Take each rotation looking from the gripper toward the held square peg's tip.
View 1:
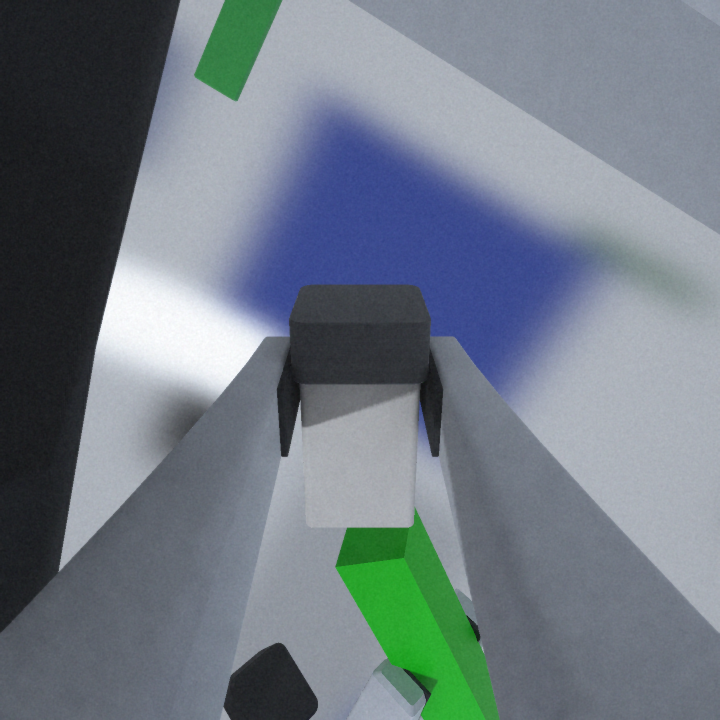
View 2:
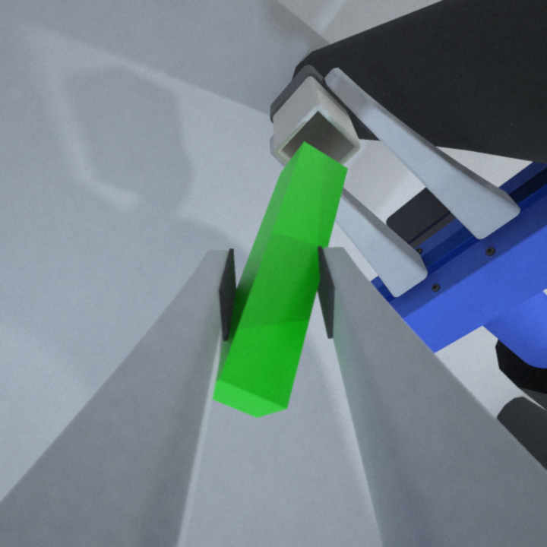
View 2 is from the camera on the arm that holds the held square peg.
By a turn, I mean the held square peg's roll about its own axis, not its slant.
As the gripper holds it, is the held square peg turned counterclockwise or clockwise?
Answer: clockwise
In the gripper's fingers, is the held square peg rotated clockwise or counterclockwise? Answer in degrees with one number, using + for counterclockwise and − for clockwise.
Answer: -28
